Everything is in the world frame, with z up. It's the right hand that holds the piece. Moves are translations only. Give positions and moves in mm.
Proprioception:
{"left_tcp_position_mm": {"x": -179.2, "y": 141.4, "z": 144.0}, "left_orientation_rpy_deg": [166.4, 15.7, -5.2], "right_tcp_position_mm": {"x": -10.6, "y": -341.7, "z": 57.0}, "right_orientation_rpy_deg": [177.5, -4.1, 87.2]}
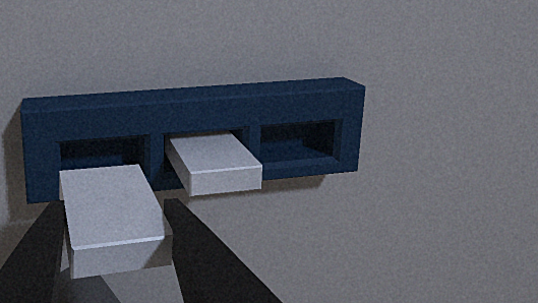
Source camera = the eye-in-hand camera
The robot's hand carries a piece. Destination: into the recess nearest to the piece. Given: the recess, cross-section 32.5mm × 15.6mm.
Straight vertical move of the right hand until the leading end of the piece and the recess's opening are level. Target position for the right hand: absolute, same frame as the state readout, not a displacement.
{"x": -10.6, "y": -341.7, "z": 35.1}
